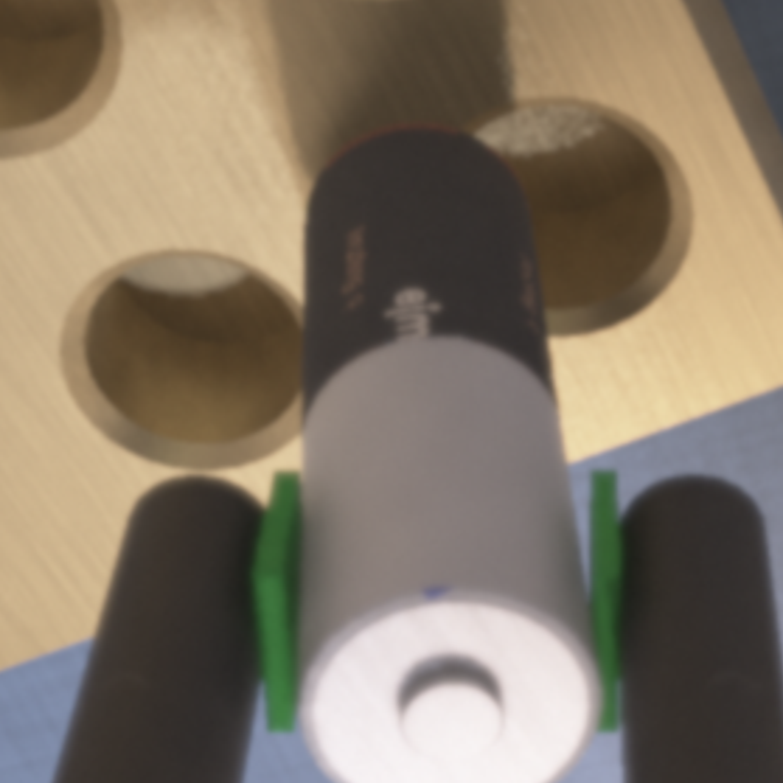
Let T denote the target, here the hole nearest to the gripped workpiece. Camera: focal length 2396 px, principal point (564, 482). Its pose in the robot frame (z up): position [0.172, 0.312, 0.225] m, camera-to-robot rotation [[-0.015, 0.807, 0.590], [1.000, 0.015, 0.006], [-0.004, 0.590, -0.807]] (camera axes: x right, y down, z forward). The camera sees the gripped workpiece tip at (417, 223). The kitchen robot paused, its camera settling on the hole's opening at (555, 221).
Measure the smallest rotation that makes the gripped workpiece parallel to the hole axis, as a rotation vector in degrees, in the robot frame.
[5, 1, 0]

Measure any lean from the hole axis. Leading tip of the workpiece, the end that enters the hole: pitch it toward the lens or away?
Toward the lens

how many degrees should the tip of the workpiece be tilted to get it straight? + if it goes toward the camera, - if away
+2°

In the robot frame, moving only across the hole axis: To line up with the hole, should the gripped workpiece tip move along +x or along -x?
+x

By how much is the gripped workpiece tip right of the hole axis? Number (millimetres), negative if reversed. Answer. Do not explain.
-12.9

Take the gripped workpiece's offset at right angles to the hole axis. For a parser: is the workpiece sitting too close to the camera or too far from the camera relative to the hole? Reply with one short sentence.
It is too close to the camera.

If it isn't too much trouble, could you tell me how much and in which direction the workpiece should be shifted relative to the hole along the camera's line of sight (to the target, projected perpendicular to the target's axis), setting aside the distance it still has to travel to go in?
1.3 mm away from the camera

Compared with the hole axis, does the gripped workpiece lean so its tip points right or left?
Left

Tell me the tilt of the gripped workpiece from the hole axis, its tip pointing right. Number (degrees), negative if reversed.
-5

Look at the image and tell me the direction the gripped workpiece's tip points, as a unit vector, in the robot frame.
[0.02, -0.09, -1.00]

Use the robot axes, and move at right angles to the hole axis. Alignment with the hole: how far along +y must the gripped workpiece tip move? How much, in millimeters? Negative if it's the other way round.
12.8
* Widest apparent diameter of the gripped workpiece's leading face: 225 px
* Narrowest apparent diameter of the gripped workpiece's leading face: 198 px
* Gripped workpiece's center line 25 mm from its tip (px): (427, 365)
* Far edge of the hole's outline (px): (547, 320)
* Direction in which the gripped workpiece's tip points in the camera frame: [-0.08, -0.57, 0.82]

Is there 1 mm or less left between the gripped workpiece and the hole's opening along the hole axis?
No
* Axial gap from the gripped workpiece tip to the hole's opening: 4.2 mm
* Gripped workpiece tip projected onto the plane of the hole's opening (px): (419, 200)
